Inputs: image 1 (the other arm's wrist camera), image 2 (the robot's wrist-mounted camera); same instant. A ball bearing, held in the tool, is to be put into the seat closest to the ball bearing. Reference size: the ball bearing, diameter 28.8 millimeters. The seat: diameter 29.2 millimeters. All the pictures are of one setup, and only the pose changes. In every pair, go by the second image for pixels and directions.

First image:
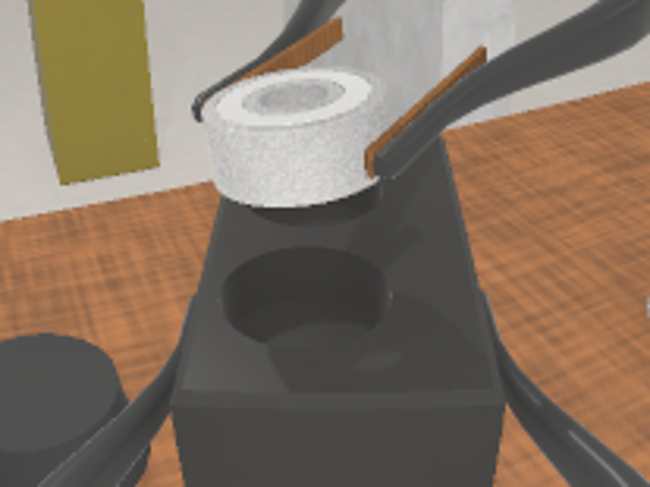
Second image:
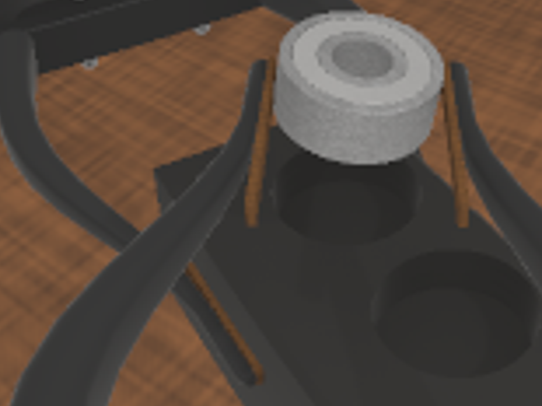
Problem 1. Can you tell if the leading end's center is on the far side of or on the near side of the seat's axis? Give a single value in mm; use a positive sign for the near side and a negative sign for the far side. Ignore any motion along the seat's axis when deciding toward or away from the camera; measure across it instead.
2.3

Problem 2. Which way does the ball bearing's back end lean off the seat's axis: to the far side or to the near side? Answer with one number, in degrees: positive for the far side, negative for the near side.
0

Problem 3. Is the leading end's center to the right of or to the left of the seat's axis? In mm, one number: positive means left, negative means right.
-1.1

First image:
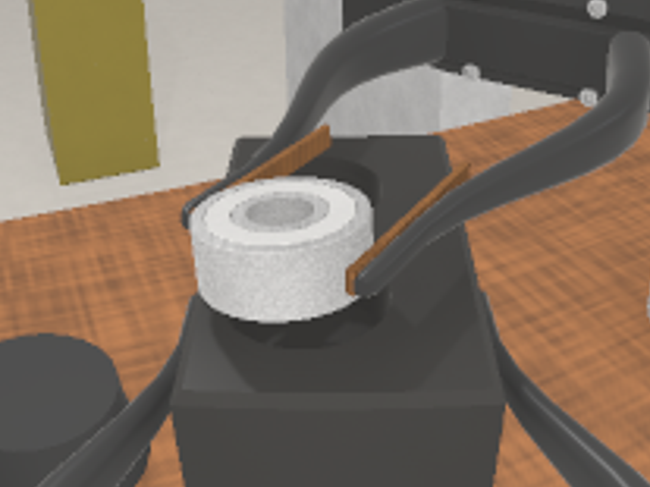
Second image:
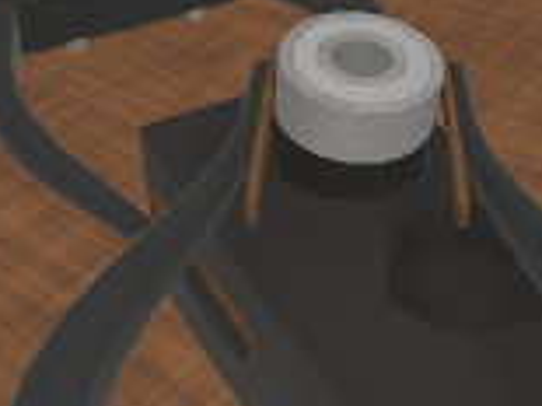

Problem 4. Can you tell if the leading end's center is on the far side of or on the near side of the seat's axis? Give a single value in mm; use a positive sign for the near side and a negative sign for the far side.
-3.8

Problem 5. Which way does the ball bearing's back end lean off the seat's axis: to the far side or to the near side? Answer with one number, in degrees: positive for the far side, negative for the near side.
-4

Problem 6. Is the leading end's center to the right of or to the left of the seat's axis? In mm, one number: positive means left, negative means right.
-0.9

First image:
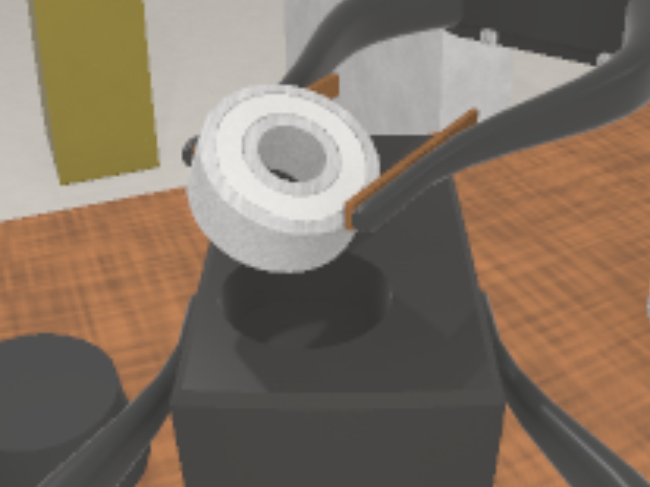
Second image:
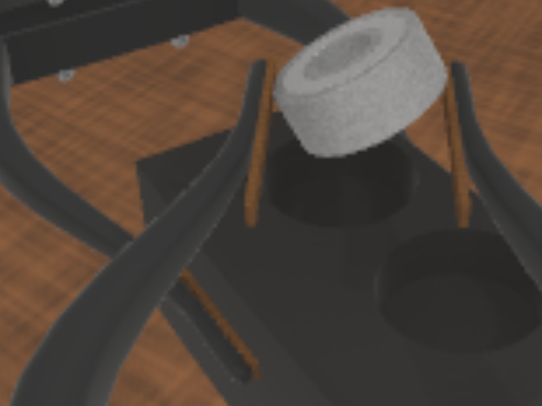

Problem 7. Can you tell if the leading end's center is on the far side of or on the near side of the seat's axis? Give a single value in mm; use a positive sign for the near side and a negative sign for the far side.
0.6

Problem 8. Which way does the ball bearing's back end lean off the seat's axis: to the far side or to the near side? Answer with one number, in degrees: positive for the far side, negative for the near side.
9

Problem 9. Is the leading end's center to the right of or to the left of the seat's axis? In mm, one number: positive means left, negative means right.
-6.2

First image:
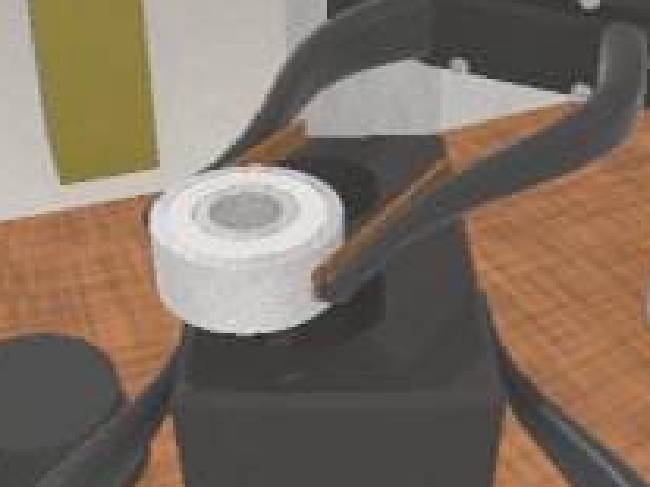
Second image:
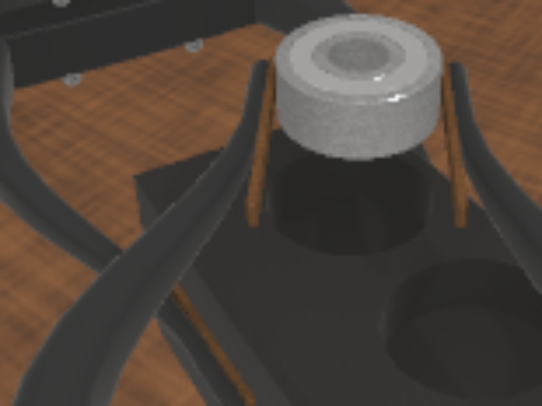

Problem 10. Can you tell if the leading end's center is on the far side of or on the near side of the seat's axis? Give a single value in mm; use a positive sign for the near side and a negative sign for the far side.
-12.2

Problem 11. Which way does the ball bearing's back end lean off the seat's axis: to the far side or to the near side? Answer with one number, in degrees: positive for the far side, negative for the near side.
0

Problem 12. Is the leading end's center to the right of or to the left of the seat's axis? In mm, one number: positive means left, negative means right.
-1.3

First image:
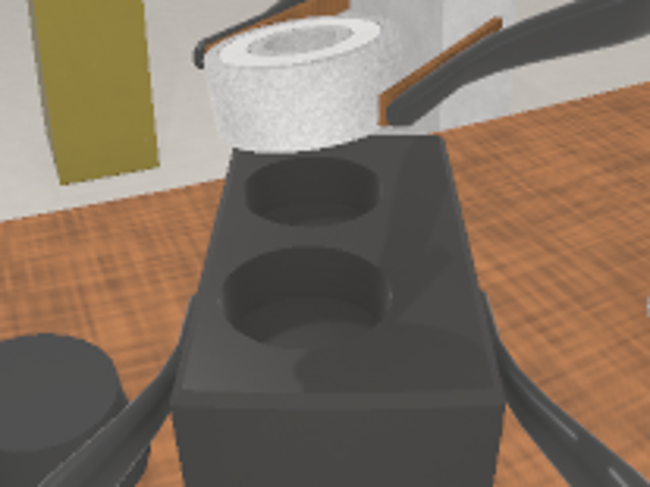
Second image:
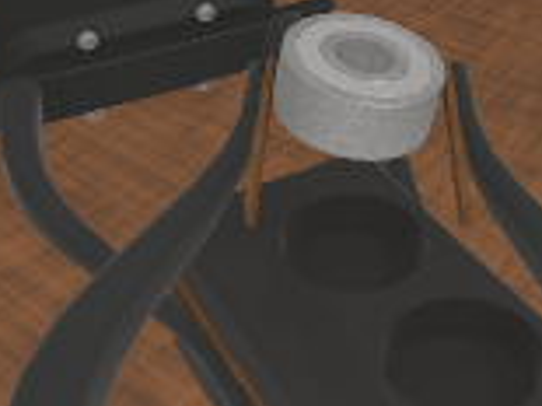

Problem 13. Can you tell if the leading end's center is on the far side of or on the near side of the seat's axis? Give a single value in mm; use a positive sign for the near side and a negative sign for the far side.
1.0

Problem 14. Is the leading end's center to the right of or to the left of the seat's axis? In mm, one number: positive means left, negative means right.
1.8

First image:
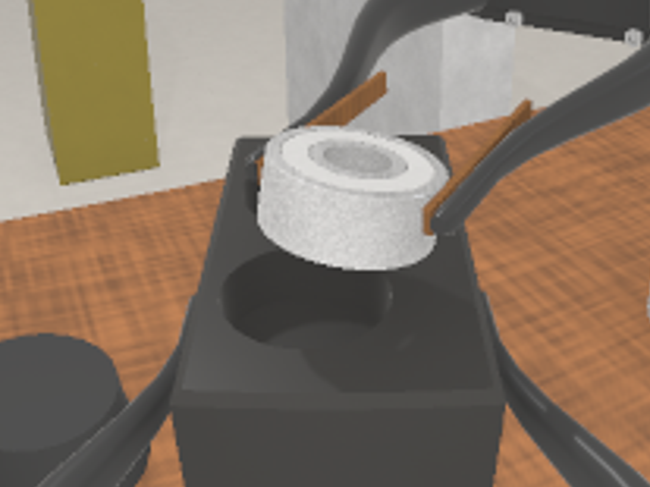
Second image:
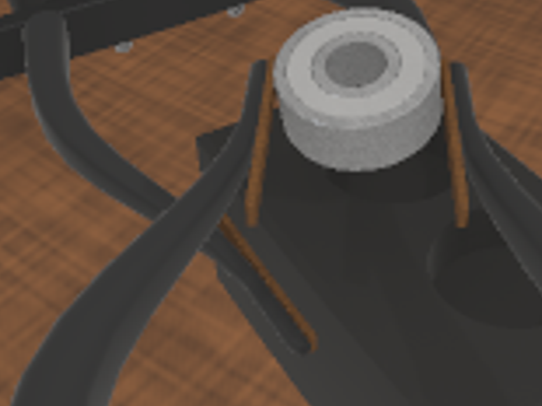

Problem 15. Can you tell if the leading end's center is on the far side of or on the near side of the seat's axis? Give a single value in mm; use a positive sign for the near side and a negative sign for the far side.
3.7

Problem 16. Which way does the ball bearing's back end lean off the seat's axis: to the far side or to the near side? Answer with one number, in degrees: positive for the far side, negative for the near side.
-10

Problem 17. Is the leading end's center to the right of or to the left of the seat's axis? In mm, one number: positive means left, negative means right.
6.0
